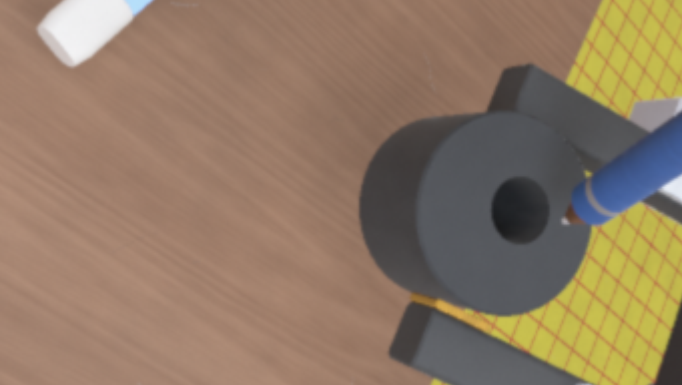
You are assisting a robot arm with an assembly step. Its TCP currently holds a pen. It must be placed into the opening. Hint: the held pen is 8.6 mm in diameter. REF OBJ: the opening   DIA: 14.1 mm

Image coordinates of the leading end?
(564, 221)
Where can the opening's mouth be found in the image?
(520, 210)
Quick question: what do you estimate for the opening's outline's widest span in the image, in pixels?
69 px
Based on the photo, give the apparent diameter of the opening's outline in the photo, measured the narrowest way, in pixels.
58 px
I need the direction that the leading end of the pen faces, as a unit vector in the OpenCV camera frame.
[-0.35, 0.49, 0.80]
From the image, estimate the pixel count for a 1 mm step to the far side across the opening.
4.2
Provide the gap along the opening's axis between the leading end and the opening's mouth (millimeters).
15.1 mm
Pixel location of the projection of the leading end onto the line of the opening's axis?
(560, 213)
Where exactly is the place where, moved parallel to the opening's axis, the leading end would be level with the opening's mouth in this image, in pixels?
(524, 217)
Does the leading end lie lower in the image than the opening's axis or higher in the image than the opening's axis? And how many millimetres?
lower, 1.5 mm
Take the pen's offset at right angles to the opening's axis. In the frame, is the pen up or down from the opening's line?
It's down from the line in the frame.
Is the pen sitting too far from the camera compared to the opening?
Yes
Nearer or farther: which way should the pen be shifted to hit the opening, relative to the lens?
Nearer
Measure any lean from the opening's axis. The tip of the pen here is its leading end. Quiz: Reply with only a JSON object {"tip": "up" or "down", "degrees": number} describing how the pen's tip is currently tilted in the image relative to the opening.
{"tip": "down", "degrees": 21.4}
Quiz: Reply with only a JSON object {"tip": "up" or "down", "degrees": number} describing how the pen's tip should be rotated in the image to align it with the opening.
{"tip": "up", "degrees": 21.4}
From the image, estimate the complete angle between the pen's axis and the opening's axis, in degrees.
21.6 deg
